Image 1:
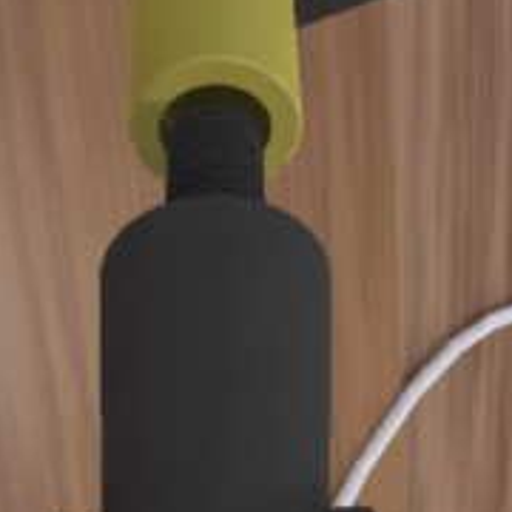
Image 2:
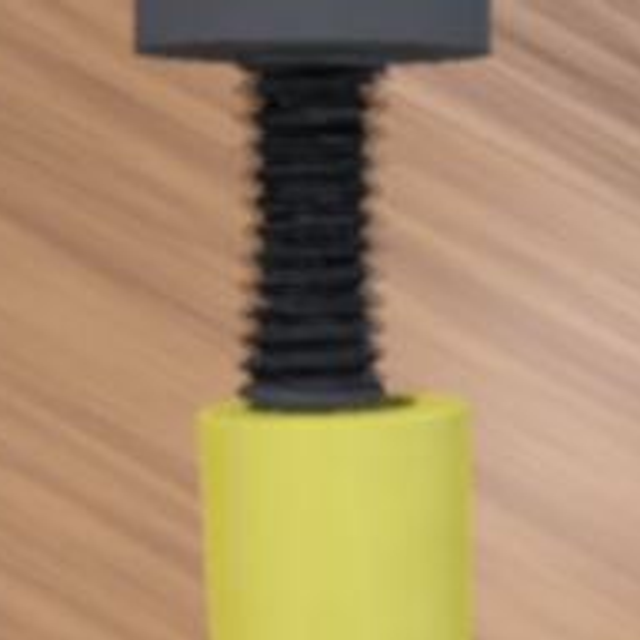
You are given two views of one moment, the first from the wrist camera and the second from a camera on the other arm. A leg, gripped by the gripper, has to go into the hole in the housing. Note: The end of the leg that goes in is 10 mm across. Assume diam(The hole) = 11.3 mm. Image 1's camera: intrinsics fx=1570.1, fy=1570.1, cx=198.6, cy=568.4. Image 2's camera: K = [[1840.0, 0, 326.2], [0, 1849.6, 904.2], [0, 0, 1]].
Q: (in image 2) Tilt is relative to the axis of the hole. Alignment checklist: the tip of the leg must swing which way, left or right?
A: right
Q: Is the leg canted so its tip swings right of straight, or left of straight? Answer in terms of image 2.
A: Left
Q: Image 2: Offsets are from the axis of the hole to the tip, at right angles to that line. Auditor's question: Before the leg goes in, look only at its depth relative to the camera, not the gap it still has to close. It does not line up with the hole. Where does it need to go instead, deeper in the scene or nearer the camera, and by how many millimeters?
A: Nearer the camera, 1 mm
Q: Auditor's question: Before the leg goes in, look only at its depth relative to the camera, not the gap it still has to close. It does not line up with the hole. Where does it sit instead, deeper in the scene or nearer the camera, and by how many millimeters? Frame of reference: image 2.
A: Deeper in the scene, 1 mm
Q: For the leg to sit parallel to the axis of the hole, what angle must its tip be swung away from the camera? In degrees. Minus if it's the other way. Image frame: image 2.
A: 0
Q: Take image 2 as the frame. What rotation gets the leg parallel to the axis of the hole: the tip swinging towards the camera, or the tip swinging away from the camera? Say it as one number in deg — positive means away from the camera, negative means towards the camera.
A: 0
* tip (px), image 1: (215, 143)
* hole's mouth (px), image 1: (215, 130)
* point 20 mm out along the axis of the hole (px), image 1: (220, 276)
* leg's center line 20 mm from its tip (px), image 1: (215, 284)
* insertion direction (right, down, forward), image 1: [-0.02, -0.83, 0.56]
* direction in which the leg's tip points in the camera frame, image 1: [0.00, -0.81, 0.58]
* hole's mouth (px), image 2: (332, 404)
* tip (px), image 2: (311, 398)
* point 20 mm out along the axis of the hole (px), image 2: (320, 58)
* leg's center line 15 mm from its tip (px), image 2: (312, 144)
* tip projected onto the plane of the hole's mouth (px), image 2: (311, 403)
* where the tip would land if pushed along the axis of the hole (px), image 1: (215, 141)
